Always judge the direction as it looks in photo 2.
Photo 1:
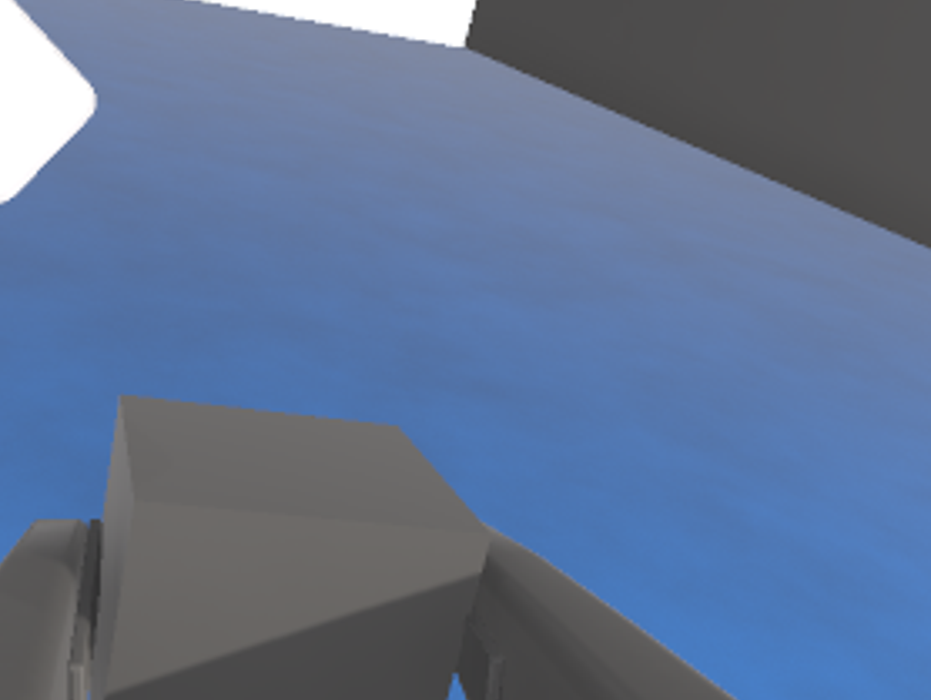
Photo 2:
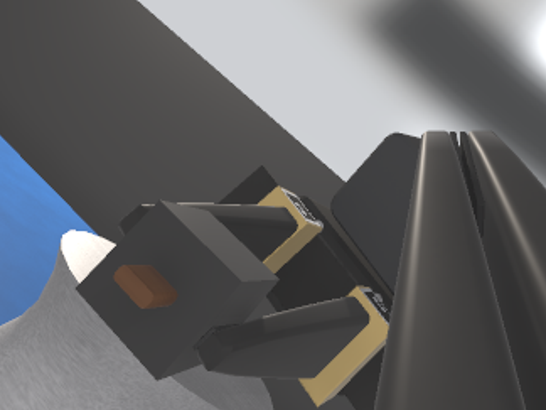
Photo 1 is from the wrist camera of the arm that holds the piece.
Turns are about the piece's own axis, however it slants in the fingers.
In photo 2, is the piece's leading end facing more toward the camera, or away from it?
Toward
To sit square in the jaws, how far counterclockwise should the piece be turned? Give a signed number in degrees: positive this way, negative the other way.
-8
